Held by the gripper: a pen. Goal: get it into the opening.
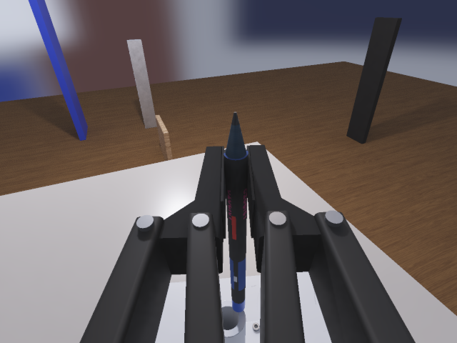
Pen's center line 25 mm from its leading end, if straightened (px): (238, 284)
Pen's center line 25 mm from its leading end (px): (238, 289)
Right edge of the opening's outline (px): (239, 317)
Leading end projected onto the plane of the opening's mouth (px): (238, 306)
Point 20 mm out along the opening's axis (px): (226, 300)
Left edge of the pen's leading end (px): (233, 306)
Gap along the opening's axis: 1 mm
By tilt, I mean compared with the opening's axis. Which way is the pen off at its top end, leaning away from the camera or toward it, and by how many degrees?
Toward the camera, 7.2°
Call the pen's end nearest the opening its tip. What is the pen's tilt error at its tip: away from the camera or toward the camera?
The tip is off by 7.2° away from the camera.
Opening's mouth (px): (227, 317)
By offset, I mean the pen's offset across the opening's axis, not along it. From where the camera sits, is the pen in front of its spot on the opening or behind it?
behind
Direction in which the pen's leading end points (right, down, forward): [0.03, 0.76, 0.64]
